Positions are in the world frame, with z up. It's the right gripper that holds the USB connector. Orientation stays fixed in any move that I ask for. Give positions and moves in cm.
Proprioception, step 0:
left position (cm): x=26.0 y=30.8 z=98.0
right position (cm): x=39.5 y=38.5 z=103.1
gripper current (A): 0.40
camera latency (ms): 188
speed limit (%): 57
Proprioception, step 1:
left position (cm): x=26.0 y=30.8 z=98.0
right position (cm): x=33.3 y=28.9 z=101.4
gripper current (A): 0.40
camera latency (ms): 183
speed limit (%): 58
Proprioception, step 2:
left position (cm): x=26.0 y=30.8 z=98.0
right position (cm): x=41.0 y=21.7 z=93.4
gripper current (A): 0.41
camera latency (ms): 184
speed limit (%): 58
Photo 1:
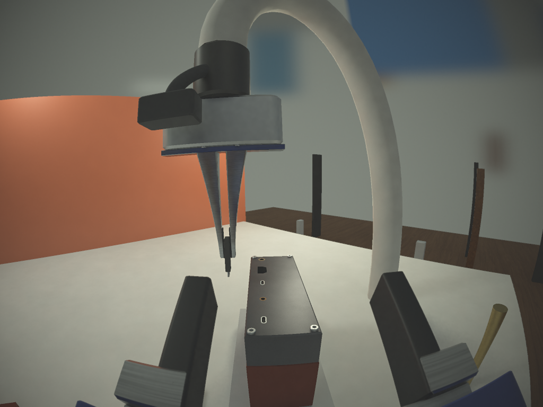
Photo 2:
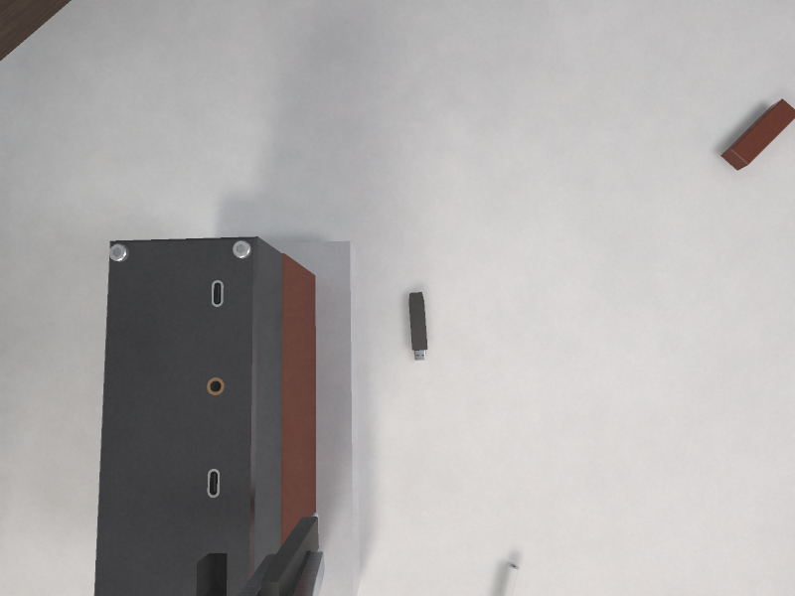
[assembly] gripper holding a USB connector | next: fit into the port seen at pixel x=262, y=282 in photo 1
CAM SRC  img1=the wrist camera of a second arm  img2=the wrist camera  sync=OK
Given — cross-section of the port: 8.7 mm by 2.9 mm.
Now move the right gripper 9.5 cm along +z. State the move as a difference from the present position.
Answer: x=0.0 y=0.0 z=9.5
